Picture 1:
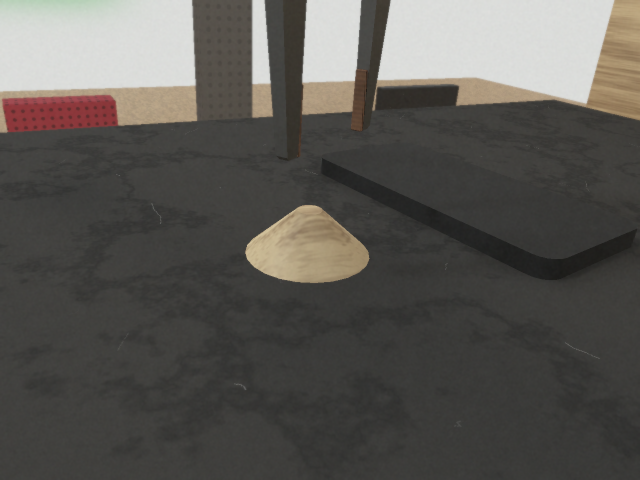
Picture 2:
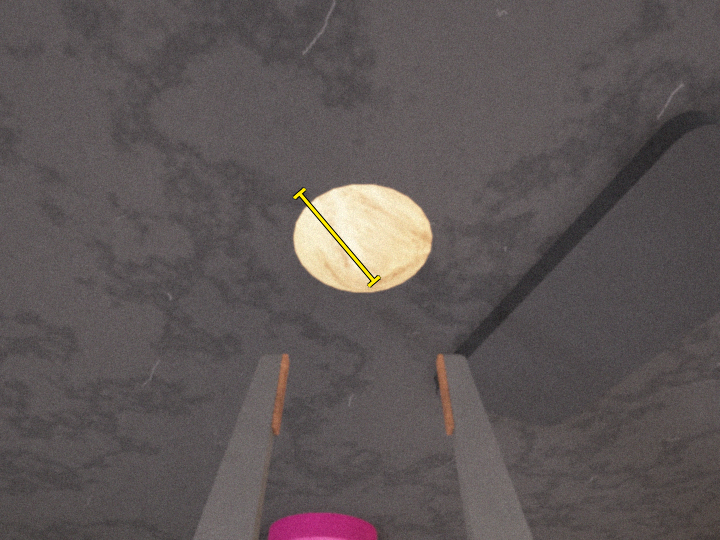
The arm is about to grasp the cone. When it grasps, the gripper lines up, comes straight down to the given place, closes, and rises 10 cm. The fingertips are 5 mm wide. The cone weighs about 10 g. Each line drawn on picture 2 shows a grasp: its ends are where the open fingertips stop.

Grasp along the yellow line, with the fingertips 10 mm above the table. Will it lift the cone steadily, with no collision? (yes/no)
no
